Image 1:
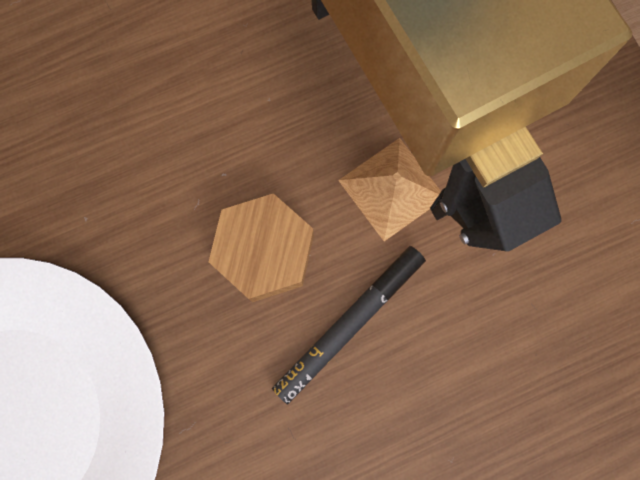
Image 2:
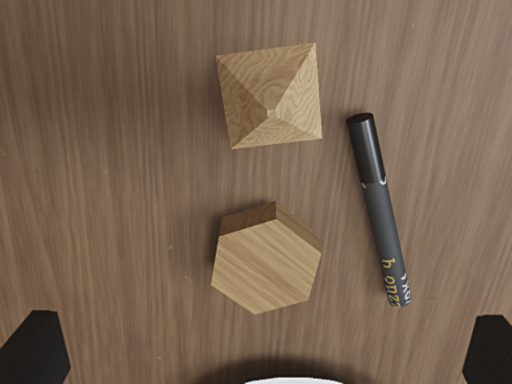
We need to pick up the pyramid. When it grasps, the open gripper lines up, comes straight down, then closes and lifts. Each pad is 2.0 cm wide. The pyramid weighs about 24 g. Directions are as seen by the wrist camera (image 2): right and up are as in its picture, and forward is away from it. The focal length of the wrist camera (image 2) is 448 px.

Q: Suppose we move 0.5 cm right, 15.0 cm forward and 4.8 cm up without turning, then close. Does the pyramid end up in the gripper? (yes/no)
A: no
